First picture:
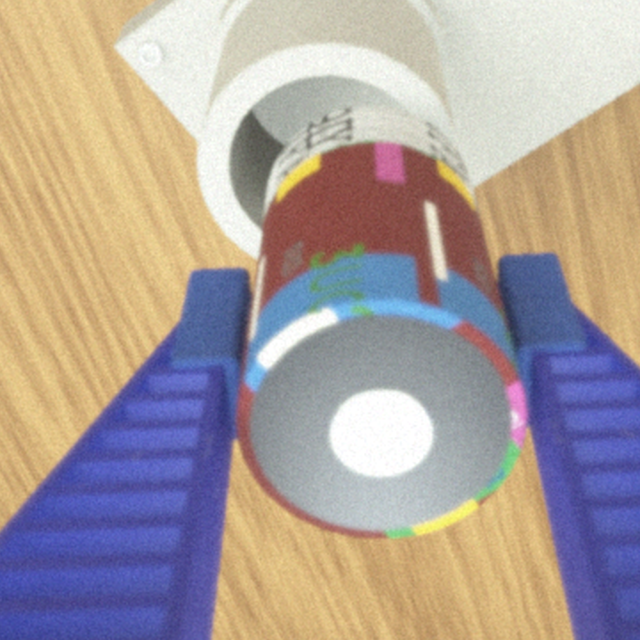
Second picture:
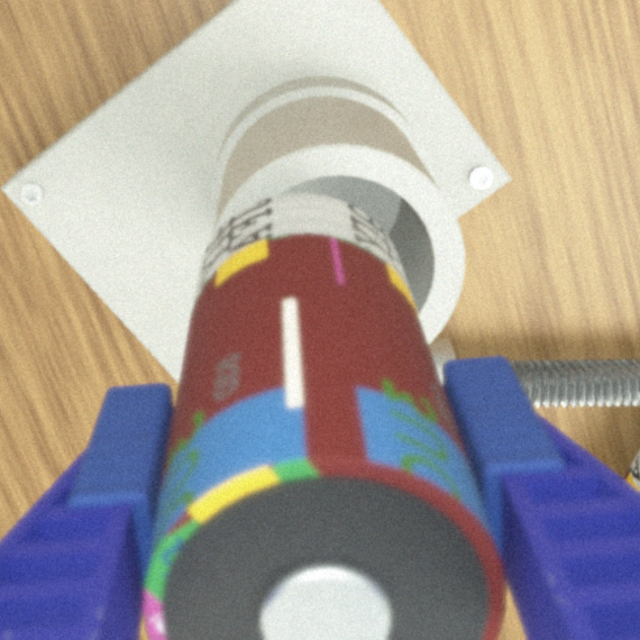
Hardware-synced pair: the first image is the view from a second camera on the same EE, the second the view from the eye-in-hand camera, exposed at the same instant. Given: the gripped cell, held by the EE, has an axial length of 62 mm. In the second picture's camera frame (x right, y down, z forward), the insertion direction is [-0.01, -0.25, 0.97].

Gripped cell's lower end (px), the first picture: [369, 201]
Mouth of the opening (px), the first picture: [328, 168]
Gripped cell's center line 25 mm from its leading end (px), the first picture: [373, 276]
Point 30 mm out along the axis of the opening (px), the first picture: [326, 261]
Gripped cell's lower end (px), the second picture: [299, 288]
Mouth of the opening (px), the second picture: [337, 268]
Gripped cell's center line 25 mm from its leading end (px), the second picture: [307, 380]
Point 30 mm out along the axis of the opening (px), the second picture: [354, 357]
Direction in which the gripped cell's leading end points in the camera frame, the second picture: [-0.01, -0.31, 0.95]
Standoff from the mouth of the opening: 9.9 mm
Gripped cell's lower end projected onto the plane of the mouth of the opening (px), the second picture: [297, 264]
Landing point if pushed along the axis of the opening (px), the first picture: [368, 174]

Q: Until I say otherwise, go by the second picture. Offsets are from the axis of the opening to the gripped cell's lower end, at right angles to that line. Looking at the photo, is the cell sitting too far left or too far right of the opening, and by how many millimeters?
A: Too far left, 6.6 mm

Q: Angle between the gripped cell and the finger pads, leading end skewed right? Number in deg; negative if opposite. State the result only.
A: 0

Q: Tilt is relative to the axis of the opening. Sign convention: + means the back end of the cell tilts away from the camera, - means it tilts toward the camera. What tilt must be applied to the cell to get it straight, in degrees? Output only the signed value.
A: -3

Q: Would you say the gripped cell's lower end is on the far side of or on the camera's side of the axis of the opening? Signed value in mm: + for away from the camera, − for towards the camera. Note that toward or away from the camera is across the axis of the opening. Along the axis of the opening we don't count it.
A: -1.8

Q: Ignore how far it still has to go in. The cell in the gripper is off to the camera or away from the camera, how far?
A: To the camera, 1.8 mm.

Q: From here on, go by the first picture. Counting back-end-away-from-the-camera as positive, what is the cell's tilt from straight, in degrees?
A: -3 degrees

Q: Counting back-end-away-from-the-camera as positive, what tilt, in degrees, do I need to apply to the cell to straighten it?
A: 3 degrees

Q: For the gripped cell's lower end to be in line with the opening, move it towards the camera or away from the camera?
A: Towards

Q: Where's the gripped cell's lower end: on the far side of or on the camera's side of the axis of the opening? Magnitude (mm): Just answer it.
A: 1.2 mm to the far side
